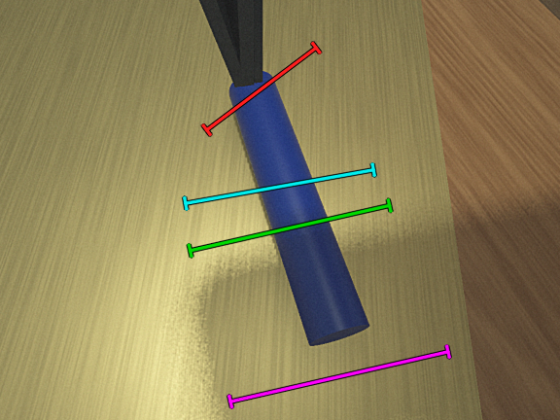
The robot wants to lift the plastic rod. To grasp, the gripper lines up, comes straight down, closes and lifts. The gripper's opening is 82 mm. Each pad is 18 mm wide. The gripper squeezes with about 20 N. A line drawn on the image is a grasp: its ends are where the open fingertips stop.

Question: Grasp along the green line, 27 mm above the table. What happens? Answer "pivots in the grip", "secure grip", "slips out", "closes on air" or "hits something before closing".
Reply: closes on air
